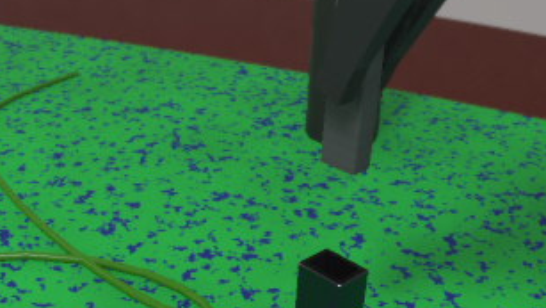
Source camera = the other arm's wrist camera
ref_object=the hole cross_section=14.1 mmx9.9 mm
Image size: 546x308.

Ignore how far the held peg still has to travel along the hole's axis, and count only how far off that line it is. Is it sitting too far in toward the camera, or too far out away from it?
Too far out away from it
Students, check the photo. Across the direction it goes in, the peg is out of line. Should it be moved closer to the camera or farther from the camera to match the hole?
Closer
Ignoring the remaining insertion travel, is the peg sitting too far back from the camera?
Yes.
